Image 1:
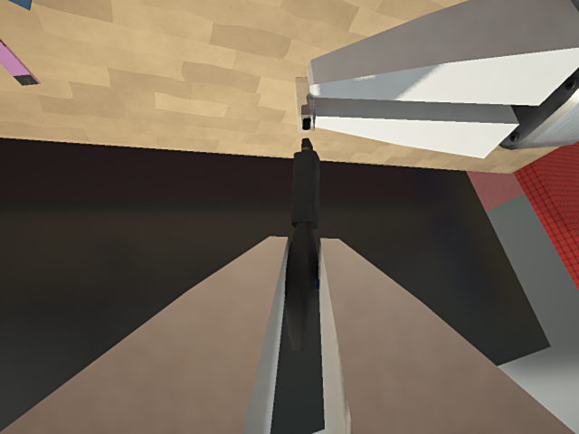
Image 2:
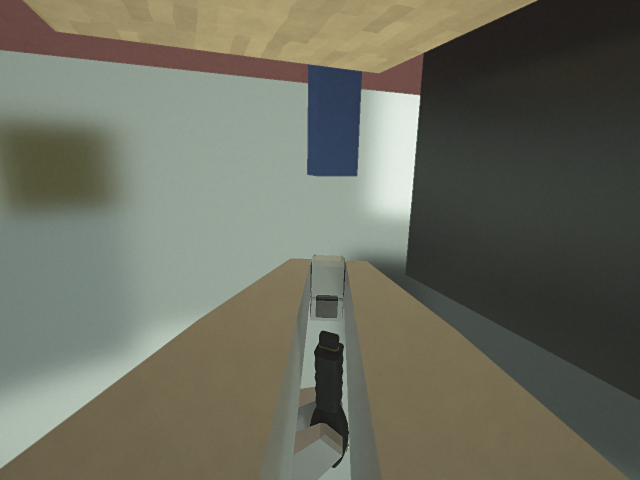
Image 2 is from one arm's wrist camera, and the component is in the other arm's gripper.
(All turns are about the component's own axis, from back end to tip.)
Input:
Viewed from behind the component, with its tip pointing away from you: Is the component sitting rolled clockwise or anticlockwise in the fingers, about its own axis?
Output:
anticlockwise

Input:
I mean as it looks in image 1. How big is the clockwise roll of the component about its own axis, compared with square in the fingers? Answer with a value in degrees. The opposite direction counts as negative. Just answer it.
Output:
-18

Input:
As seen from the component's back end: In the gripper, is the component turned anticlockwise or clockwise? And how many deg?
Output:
anticlockwise, 18°
